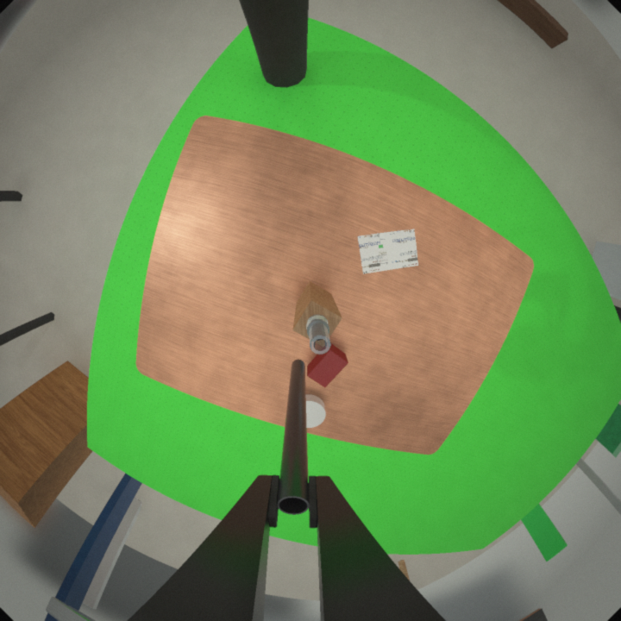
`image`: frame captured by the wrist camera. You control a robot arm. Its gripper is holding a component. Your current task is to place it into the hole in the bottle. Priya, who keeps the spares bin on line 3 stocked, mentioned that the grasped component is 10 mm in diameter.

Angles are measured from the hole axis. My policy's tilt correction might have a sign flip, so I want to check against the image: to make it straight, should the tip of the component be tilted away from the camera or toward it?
The tip should be tilted toward the camera.
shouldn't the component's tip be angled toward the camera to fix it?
yes
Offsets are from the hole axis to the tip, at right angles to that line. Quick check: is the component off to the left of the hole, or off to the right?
It's off to the left.
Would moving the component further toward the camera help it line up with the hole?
Yes
